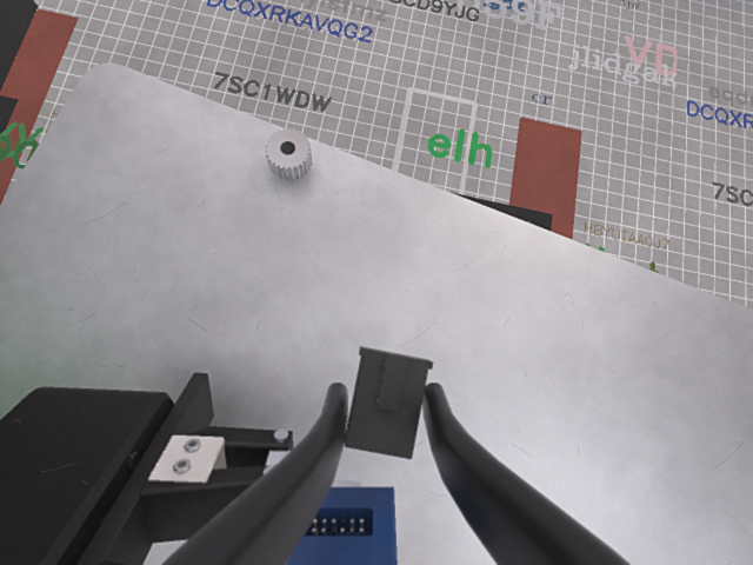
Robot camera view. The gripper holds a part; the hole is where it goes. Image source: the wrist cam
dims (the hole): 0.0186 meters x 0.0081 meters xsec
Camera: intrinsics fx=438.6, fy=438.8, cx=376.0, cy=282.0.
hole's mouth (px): (337, 521)
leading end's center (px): (377, 449)
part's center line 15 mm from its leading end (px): (388, 392)
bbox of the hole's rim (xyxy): [300, 508, 373, 536]
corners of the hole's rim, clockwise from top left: (304, 508), (373, 508), (372, 536), (300, 536)
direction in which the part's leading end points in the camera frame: [-0.19, 0.98, -0.09]
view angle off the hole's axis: 36°
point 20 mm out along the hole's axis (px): (334, 467)
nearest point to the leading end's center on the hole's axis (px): (335, 476)
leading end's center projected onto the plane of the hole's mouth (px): (377, 493)
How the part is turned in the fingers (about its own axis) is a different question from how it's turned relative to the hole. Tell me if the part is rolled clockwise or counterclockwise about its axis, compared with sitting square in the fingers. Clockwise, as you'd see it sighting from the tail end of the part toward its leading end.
counterclockwise
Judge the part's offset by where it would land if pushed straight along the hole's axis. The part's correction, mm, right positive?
-10.9 mm
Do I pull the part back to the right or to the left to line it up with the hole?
left
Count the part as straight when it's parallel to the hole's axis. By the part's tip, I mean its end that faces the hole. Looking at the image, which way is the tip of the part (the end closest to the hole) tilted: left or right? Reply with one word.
left
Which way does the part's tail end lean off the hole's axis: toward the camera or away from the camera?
away
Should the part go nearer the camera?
Yes
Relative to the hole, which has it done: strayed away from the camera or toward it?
away
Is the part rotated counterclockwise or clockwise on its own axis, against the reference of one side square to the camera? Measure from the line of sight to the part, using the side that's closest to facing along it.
counterclockwise
